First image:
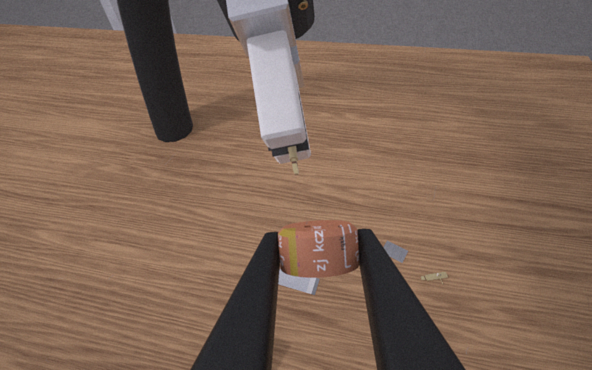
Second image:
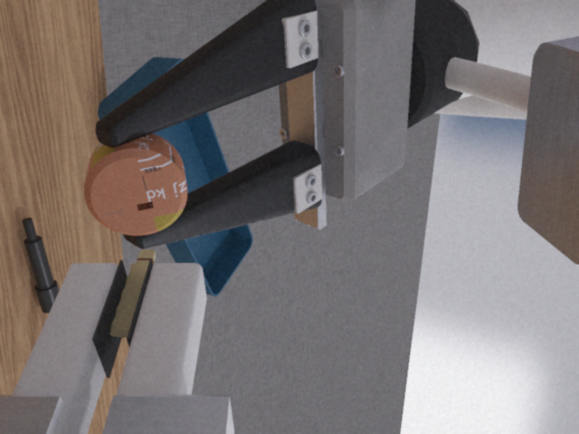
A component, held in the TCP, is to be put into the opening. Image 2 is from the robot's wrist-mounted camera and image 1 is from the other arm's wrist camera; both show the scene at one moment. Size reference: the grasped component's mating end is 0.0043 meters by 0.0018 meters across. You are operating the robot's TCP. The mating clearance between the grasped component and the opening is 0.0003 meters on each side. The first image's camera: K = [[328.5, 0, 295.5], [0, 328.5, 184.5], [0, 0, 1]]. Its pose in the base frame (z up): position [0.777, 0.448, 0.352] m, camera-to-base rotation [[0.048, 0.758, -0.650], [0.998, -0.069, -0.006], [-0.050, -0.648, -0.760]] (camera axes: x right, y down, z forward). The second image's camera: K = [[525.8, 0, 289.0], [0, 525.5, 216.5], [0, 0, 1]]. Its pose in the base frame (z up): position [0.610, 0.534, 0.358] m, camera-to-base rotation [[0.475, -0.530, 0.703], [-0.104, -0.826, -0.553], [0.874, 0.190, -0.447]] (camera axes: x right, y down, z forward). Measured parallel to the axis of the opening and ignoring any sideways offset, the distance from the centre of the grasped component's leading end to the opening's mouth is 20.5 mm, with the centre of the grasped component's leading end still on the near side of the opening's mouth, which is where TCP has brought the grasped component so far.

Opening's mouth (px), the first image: (307, 226)
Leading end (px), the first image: (296, 174)
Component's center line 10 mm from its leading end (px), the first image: (292, 150)
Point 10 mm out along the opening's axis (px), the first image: (305, 200)
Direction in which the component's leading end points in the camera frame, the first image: [0.16, 0.96, -0.22]
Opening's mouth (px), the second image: (145, 206)
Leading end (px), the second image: (148, 251)
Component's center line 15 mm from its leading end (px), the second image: (136, 290)
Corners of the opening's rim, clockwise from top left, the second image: (136, 204), (152, 201), (154, 208), (138, 211)
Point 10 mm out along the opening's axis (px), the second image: (145, 223)
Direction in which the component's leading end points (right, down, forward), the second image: [0.00, -0.64, 0.77]
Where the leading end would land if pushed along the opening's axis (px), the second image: (147, 213)
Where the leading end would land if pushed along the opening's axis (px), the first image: (300, 226)
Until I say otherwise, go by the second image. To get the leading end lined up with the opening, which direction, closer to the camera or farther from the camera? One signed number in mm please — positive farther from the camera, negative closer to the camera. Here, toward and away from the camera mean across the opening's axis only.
-2.8
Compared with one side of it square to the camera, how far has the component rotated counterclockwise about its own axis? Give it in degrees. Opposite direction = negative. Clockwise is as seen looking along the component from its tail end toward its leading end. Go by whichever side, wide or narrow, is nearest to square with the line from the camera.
+21
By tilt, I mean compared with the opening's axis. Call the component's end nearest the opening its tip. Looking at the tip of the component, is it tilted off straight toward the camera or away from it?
Toward
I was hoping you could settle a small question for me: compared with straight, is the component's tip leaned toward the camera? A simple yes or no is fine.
Yes
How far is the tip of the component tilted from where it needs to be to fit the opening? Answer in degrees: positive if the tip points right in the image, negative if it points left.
+12°
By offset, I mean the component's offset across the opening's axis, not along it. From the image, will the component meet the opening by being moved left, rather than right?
Yes
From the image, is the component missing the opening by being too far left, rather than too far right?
No
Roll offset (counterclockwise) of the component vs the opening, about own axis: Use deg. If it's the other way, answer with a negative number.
-4
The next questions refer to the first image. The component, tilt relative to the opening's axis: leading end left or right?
Right
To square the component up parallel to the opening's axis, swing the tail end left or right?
Right
